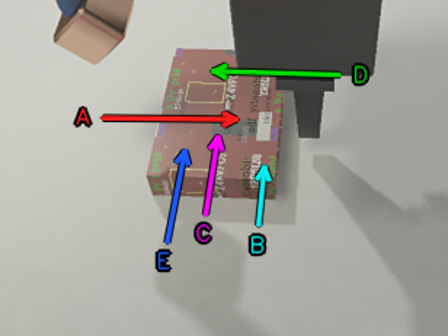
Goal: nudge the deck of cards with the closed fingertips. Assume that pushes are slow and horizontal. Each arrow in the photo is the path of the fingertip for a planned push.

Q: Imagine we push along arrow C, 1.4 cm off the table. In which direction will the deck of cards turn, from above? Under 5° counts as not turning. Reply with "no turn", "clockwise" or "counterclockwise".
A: no turn
